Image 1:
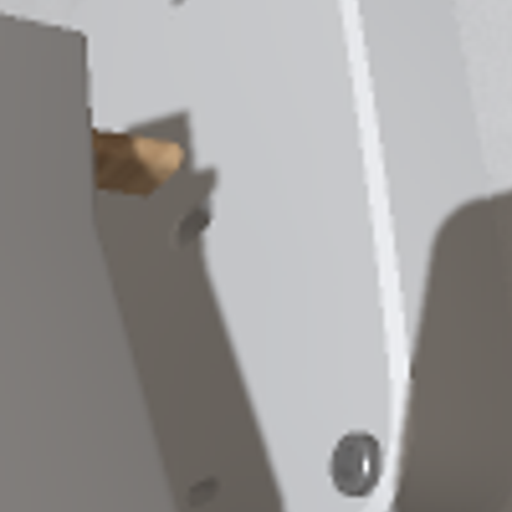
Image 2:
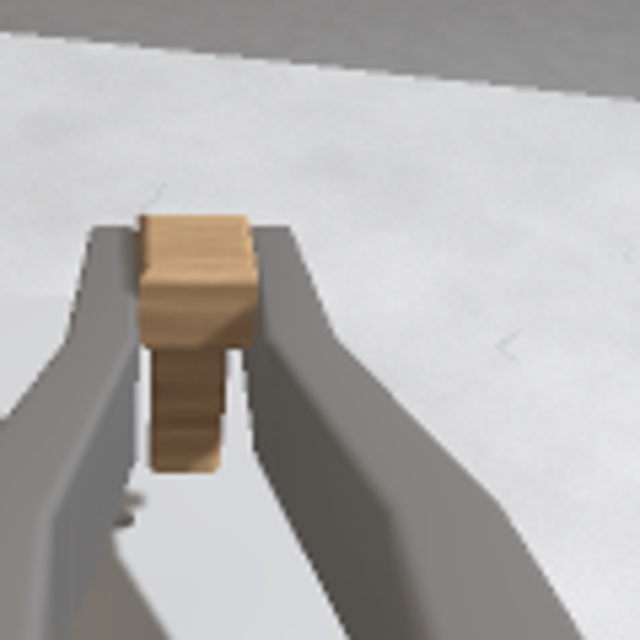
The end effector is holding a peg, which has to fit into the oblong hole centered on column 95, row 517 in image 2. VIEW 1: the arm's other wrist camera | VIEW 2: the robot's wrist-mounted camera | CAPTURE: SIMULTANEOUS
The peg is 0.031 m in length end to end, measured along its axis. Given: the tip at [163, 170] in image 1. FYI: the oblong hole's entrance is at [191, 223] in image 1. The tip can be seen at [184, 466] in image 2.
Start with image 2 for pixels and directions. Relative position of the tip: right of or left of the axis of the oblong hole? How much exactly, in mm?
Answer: 10.0 mm right
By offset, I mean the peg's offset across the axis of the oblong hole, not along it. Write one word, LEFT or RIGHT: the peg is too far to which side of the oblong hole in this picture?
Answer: RIGHT
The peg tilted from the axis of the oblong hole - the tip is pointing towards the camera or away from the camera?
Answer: Away
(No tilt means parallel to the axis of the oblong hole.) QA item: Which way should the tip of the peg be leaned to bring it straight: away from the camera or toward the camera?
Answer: The tip should be leaned 2° toward the camera.
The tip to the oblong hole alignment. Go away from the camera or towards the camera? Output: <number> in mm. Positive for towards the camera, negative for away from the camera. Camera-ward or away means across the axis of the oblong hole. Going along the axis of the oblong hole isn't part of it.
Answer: -0.1
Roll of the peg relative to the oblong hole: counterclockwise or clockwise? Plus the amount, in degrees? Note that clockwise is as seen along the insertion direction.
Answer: 0°
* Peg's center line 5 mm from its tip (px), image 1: [116, 163]
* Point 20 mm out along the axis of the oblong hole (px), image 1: [12, 190]
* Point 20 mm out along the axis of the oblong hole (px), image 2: [94, 385]
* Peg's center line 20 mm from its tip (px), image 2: [191, 328]
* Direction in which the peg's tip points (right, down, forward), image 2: [-0.01, 0.90, 0.44]
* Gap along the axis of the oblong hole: 8.4 mm
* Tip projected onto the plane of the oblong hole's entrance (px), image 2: [181, 518]
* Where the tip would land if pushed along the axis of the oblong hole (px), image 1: [240, 185]
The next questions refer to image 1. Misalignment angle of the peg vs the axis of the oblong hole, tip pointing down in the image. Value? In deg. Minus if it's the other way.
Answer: -2
